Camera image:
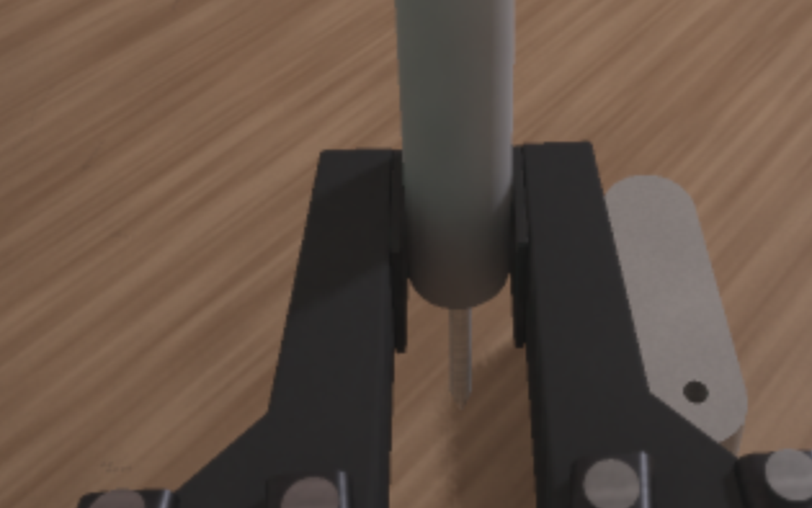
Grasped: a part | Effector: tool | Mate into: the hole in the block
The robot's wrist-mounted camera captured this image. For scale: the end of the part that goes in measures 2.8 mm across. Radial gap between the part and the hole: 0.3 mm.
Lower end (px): (461, 408)
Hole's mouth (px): (695, 392)
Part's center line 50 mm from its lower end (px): (457, 119)
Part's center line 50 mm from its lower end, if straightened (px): (457, 119)
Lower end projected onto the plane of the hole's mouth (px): (461, 420)

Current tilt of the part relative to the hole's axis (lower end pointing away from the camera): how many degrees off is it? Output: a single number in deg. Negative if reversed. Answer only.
0

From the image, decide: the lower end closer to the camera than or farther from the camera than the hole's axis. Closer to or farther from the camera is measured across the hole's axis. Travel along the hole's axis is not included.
Closer
